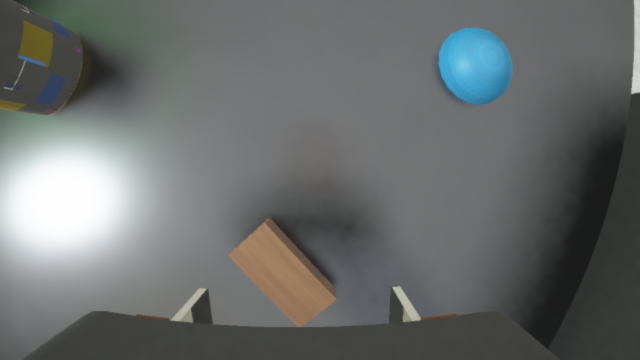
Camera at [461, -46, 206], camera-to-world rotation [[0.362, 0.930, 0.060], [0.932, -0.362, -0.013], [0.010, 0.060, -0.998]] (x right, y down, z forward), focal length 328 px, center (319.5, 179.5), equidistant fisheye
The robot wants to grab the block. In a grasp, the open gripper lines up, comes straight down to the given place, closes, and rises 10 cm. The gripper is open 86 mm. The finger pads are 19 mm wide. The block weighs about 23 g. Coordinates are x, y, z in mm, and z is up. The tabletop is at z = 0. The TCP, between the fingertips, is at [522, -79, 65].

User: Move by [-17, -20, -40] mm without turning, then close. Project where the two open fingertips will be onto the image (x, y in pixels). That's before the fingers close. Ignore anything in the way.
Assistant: [190, 262] and [333, 263]

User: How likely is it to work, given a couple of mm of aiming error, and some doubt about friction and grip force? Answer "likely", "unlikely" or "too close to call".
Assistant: unlikely

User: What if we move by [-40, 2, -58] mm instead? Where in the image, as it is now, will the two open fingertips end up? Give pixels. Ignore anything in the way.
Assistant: [215, 210] and [352, 208]

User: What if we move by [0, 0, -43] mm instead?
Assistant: [231, 276] and [374, 274]

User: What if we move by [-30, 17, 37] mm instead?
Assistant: [183, 263] and [430, 259]
